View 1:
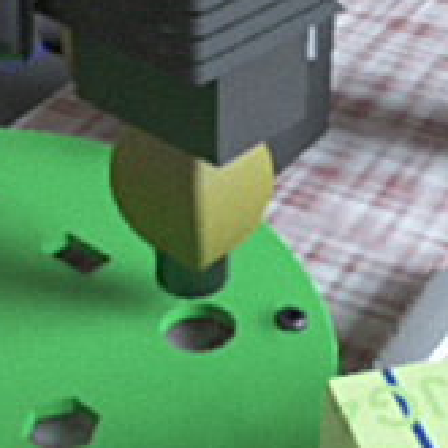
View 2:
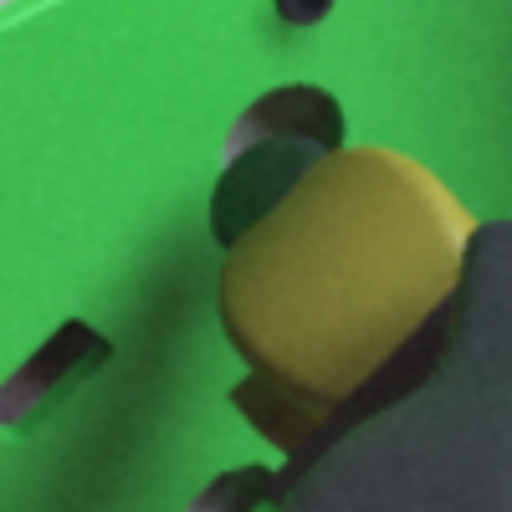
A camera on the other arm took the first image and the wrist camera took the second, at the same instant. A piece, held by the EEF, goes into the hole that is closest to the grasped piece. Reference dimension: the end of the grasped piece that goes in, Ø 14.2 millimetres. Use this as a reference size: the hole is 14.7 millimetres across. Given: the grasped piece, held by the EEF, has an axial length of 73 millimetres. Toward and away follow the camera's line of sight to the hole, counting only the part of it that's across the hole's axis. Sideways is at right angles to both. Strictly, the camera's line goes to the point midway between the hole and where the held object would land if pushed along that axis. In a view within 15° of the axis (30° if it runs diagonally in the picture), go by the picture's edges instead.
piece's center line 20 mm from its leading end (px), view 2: [368, 294]
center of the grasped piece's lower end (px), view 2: [270, 193]
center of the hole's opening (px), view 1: [198, 326]

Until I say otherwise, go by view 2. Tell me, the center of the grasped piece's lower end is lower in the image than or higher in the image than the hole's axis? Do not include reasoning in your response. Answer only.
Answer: lower

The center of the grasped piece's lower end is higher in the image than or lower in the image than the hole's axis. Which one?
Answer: lower
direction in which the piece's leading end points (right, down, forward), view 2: [-0.59, -0.45, 0.67]
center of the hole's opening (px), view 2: [284, 144]
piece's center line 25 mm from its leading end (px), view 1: [190, 167]
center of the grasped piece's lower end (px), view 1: [192, 277]
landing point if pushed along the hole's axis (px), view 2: [236, 159]
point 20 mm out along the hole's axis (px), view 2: [379, 236]

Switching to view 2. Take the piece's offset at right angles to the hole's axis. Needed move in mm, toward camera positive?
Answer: -3.3 mm

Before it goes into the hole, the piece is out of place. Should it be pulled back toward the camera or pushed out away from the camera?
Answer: Pushed out
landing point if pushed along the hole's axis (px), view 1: [192, 308]

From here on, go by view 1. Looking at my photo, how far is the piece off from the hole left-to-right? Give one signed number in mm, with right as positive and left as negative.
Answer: -1.0 mm
